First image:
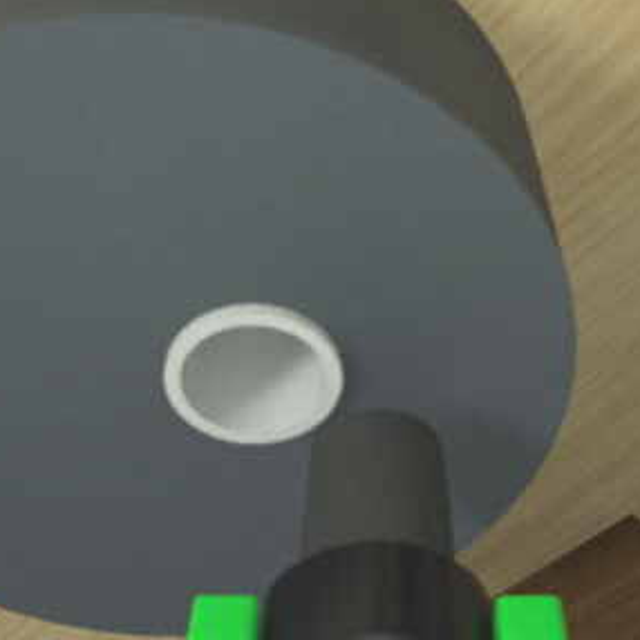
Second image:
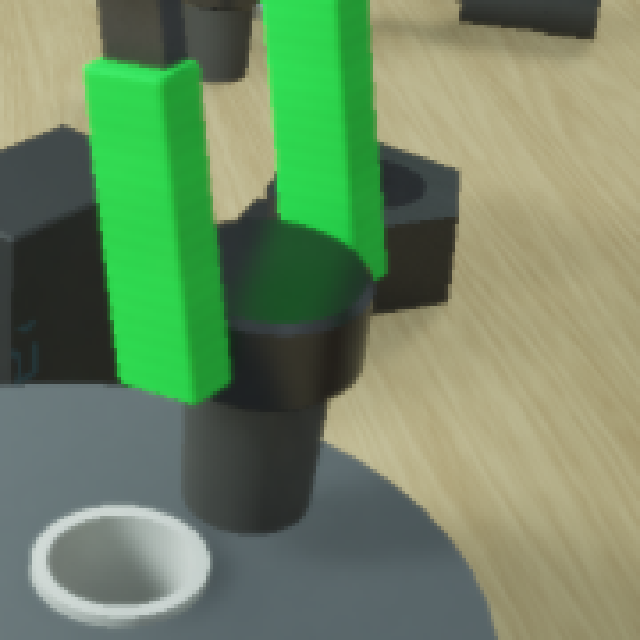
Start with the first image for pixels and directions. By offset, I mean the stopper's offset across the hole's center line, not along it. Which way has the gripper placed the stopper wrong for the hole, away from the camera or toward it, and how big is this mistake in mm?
Away from the camera, 7.3 mm.

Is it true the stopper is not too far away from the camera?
No

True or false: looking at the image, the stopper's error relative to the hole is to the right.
True

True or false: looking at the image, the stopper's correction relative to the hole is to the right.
False

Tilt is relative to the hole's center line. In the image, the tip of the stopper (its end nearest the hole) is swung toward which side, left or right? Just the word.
right

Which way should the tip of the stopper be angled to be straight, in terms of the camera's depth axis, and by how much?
Away from the camera, 3°

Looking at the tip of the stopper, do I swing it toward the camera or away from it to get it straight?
Away

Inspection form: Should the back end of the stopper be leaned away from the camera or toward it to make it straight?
The back end should be leaned 3° toward the camera.
